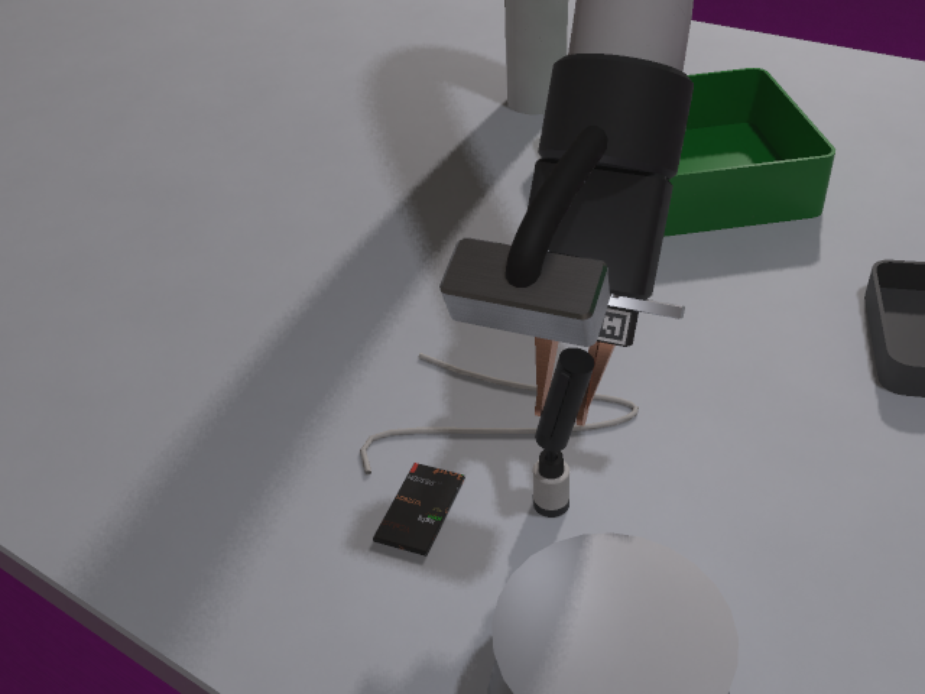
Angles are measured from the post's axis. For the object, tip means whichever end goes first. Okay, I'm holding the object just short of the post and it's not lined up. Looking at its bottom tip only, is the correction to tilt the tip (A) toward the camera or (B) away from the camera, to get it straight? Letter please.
A

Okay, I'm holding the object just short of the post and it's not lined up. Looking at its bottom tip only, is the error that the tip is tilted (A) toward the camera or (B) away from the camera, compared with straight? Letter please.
B

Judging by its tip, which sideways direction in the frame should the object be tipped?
Right

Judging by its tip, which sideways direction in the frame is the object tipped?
Left

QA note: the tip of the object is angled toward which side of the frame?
Left
